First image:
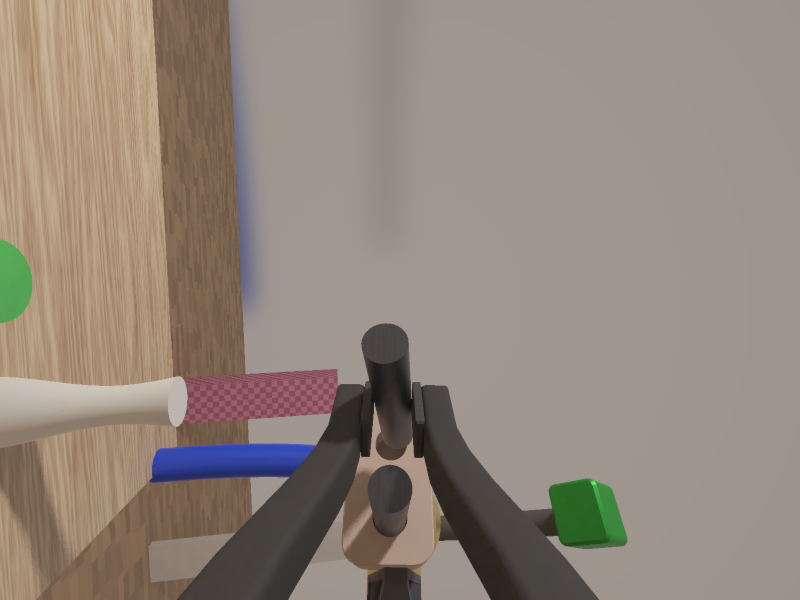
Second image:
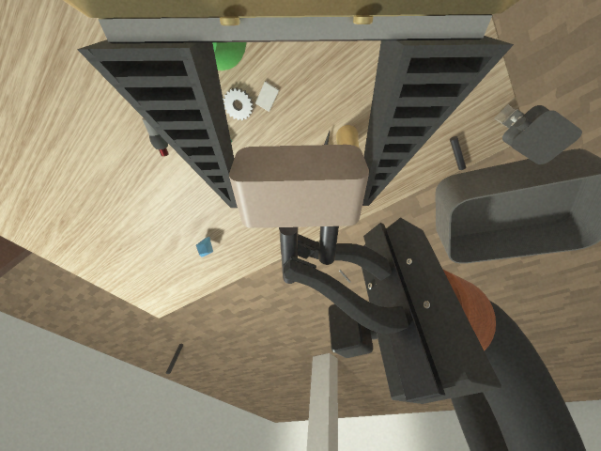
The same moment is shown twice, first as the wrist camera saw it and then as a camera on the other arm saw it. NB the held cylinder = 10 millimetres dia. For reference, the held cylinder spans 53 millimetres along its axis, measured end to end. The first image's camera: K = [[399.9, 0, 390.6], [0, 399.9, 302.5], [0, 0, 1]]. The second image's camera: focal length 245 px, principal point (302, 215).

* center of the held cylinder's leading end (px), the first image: (397, 432)
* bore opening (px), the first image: (391, 443)
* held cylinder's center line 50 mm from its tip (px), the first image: (386, 350)
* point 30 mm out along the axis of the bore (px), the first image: (391, 412)
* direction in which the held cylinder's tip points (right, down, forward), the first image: [0.06, 0.61, 0.79]
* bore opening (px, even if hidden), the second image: (287, 208)
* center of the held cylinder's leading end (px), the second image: (288, 228)
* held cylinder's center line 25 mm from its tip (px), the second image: (289, 254)
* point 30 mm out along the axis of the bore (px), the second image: (290, 246)
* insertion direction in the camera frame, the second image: [-0.01, -0.72, -0.70]
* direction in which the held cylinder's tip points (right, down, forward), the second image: [0.02, -0.67, -0.74]
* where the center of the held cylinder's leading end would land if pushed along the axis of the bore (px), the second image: (287, 211)
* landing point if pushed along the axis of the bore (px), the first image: (397, 444)

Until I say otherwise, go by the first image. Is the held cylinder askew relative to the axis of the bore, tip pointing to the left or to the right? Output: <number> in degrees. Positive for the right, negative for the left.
4

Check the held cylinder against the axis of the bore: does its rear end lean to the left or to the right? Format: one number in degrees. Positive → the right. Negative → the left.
-4

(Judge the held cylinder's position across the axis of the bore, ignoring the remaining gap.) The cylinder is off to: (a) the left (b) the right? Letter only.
b

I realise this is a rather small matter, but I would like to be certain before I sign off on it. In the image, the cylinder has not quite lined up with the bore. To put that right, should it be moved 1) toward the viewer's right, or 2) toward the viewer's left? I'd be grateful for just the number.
2

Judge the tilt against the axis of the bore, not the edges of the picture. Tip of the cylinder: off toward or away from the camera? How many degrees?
Toward, 2°

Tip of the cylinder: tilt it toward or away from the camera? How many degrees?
Away, 2°

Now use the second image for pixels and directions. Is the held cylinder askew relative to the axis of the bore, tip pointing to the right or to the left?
right

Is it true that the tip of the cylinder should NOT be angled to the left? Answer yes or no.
no
